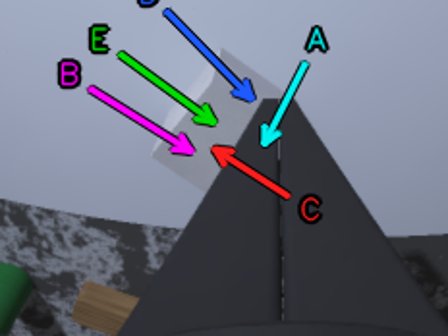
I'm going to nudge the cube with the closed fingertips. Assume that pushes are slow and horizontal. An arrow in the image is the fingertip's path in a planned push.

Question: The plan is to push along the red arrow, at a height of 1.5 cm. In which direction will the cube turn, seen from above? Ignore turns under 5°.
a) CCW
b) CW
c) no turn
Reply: b
